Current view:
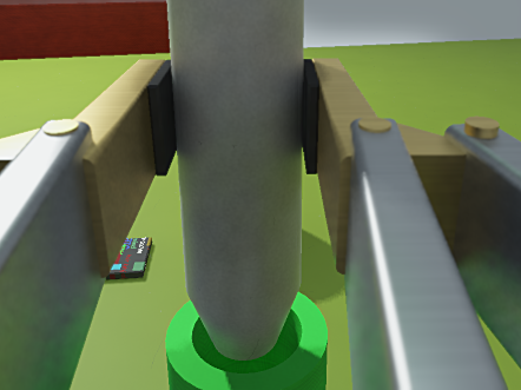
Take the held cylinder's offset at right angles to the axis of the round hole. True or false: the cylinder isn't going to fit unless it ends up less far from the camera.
False
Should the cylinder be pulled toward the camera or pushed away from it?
pushed
